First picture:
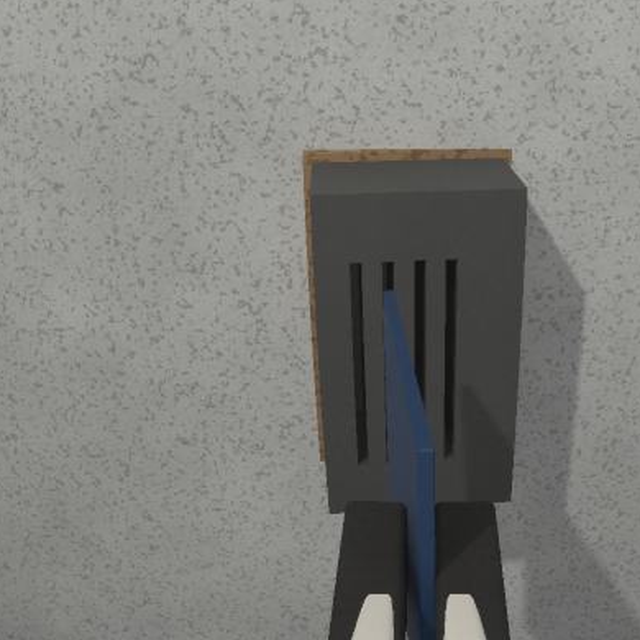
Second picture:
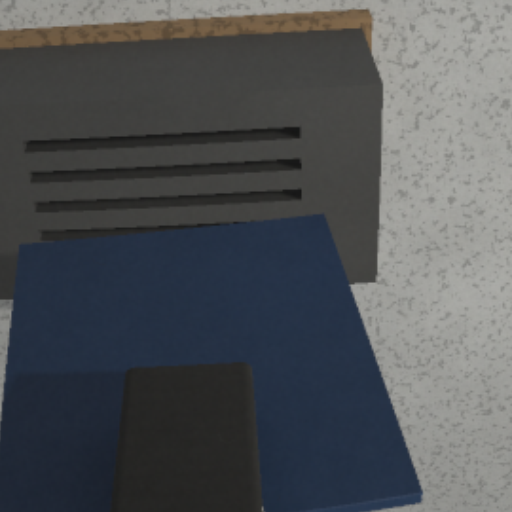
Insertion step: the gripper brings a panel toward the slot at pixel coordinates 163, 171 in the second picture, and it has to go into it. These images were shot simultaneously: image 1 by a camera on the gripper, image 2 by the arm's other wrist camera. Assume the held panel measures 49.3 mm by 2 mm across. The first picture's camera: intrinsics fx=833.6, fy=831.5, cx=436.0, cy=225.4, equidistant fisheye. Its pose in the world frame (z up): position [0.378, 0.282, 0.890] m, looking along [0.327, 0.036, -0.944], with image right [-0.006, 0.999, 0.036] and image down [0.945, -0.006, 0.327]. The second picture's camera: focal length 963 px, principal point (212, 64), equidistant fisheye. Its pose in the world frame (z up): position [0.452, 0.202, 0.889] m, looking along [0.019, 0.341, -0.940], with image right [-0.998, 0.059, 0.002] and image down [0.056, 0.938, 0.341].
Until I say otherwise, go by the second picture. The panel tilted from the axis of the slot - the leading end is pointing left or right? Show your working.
Leading end at (172, 234)
20 mm back along its center line: (181, 313)
If it were straight, that would be at (168, 314)
The difference has a component of 13.0 px right
At about 6.99 px/mm, that's 13.0 / 6.99 = 1.9 mm
Its back end leans asin(1.9 / 20) = 5° that way, so its leading end points left
=> Left

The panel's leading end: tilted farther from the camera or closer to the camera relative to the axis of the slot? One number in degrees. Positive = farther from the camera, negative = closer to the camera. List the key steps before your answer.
If it were straight, the panel would be seen about 35° from end-on
It's seen about 35° from end-on
Its back end leans 35 - 35 = 0°
=> 0

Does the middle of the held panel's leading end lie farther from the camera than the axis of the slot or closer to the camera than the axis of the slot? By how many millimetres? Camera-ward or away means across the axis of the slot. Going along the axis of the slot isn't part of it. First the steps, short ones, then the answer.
The second picture: leading end at (172, 234), slot at (163, 171)
The first picture: leading end at (391, 412), slot at (389, 369)
Let g be the gap along the axis, d the offset away from the second picture's camera, and s the offset to the right in the second picture
s ≈ 2.2 mm
In the second picture it looks 10.0 mm out along the axis: 0.52 g + 0.85 d - 0.01 s = 10.0
In the first picture it looks -1.0 mm across the axis (right is positive): 0.97 d + 0.25 s = -1.0
Solving: g = 21.9 mm, d = -1.6 mm
=> Closer, 1.6 mm

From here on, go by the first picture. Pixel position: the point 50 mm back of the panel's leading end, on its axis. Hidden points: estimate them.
(420, 571)

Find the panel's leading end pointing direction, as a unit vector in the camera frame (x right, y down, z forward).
[-0.13, -0.24, 0.96]

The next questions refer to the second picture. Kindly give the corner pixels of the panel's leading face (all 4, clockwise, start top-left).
(20, 243), (323, 212), (323, 223), (22, 253)

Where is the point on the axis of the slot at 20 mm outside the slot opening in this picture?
(158, 235)

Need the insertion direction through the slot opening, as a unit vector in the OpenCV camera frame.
[-0.01, -0.42, 0.91]

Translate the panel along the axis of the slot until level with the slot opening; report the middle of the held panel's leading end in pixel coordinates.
(175, 165)

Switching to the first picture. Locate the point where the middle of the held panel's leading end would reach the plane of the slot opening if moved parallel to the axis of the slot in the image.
(383, 359)
